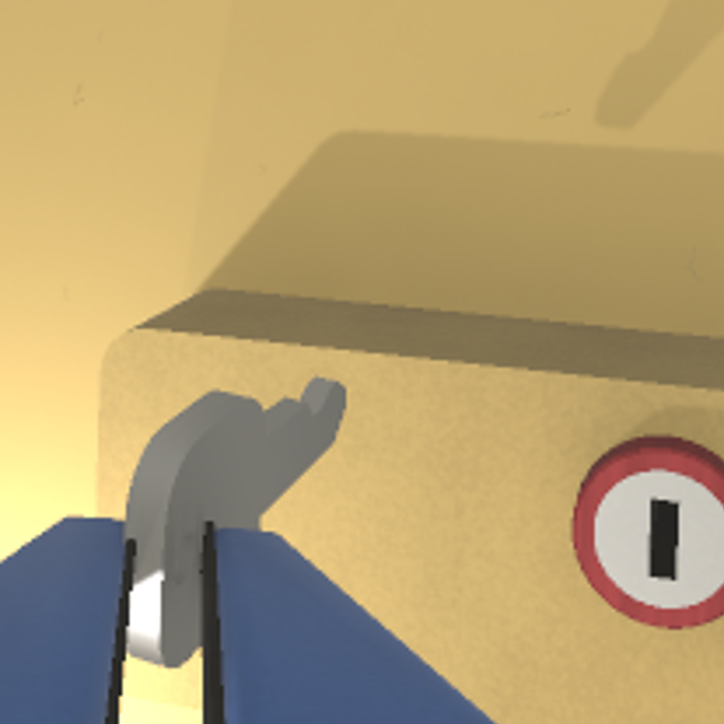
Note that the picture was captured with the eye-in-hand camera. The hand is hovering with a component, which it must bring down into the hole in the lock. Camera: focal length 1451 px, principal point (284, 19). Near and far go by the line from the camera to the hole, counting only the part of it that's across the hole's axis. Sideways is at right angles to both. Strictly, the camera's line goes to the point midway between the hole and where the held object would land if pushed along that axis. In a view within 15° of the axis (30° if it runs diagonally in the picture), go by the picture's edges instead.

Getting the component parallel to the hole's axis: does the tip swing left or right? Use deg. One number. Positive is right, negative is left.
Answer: -4
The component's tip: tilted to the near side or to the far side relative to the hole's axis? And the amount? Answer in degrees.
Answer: near side, 7°
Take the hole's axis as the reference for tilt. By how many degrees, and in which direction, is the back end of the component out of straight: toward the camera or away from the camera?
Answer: 7°, away from the camera
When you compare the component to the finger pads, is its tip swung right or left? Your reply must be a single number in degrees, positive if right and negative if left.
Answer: 26
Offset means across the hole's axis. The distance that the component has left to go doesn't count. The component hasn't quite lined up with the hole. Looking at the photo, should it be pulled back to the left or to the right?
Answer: It should be pulled back to the right.
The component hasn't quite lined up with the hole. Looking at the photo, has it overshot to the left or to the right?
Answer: It has overshot to the left.
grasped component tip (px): (335, 396)
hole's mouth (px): (663, 539)
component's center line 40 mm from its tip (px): (148, 568)
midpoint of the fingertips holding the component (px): (169, 543)
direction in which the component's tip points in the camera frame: [0.39, -0.10, 0.91]
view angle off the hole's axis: 20°
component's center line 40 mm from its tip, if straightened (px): (201, 529)
